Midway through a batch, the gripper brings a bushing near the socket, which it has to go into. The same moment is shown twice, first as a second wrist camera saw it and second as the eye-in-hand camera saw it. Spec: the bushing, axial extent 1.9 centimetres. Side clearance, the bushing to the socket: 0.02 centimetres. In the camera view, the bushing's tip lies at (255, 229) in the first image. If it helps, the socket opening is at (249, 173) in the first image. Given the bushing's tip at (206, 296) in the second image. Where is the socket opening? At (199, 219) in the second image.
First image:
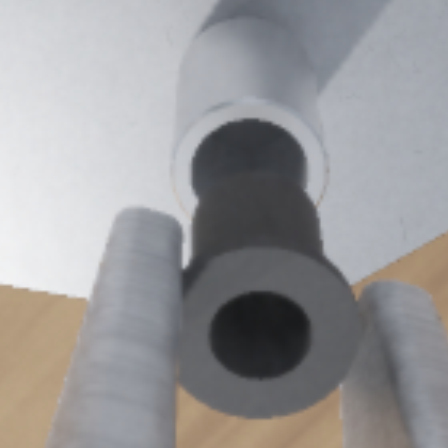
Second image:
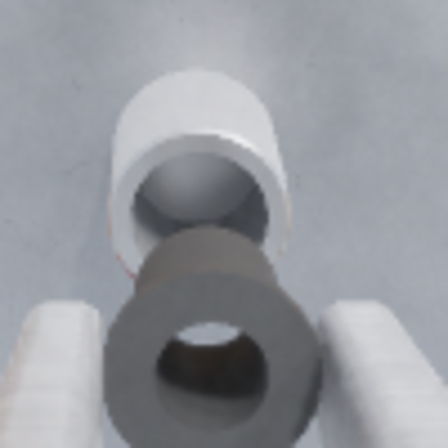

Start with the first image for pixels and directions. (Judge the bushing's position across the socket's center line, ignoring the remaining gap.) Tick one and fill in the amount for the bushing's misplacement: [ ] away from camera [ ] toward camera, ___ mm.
Toward camera, 1.9 mm
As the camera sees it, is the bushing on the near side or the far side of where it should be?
the near side
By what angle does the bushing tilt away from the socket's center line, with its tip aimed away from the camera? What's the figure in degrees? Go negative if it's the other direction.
0
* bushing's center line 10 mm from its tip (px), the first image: (257, 281)
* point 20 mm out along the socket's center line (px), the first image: (253, 265)
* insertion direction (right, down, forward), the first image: [0.02, -0.47, 0.88]
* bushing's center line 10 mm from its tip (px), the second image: (209, 337)
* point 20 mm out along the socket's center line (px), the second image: (203, 287)
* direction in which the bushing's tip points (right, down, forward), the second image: [0.01, -0.32, 0.95]
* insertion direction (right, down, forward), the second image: [0.01, -0.32, 0.95]
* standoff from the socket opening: 16.5 mm
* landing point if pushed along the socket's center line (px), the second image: (202, 239)
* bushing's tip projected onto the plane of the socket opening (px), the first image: (252, 156)
